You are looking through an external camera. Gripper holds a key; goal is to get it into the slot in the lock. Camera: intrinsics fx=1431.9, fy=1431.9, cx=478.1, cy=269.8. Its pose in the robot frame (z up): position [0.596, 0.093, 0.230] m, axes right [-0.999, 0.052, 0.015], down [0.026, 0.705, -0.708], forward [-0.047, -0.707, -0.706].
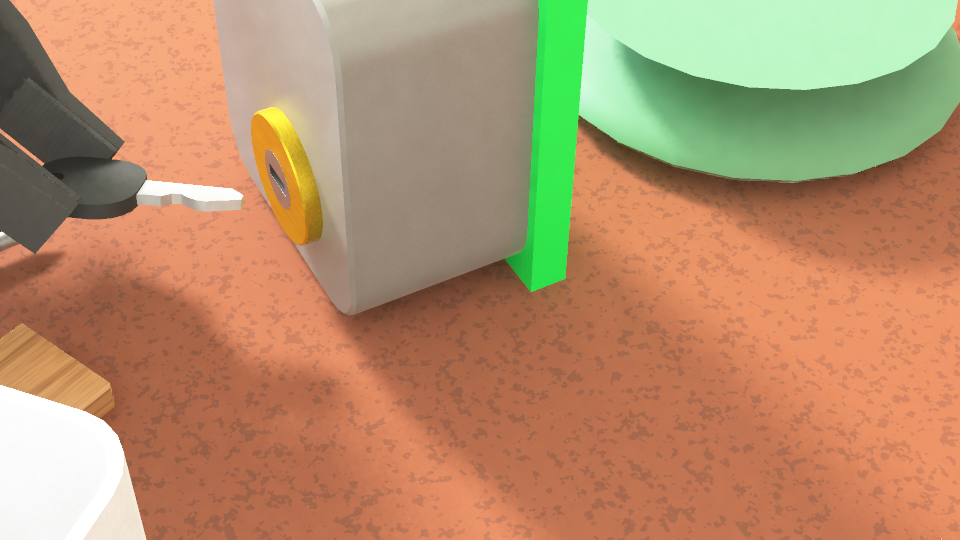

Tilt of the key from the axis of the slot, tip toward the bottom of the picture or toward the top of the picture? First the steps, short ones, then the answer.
Tip at (242, 202)
30 mm back along its center line: (102, 188)
If it were straight, that would be at (105, 248)
The difference has a component of 58.2 px toward the top of the picture
At about 4.82 px/mm, that's 58.2 / 4.82 = 12.1 mm
Its tail end leans asin(12.1 / 30) = 24° that way, so its tip points toward the bottom of the picture
=> Down

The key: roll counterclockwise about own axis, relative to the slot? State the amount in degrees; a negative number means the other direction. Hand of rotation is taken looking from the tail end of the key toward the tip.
17

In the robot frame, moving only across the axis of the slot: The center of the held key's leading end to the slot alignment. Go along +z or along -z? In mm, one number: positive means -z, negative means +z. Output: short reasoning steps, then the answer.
Move toward the bottom of the picture ≈ -2.2 mm, along [-0.29, 0.61, -0.73]
Move to the far side ≈ -1.7 mm, along [0.32, -0.66, -0.68]
z: -2.2 × -0.73 + -1.7 × -0.68 = 2.8 mm
=> -2.8

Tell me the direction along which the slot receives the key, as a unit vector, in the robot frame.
[-0.90, -0.43, 0.00]

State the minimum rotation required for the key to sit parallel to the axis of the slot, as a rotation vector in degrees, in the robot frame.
[-1, 2, 34]

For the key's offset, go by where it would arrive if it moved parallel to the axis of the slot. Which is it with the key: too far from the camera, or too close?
Too far from the camera, 1.7 mm.

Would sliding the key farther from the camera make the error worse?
Yes

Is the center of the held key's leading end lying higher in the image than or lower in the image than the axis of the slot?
Lower

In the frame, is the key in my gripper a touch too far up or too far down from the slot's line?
down

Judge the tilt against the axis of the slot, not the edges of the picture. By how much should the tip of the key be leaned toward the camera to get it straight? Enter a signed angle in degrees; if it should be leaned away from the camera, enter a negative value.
-25°

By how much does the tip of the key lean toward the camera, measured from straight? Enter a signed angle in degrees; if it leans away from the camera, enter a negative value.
25°

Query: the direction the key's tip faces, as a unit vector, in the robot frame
[-0.99, 0.14, -0.04]

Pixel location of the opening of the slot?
(277, 179)

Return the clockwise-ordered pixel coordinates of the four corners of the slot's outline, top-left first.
(269, 162), (284, 185), (286, 196), (270, 173)

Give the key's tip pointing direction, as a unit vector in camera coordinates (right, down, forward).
[0.99, 0.10, -0.03]

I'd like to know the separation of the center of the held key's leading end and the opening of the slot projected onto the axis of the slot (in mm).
8.5

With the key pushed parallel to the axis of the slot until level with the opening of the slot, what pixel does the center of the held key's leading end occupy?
(279, 190)
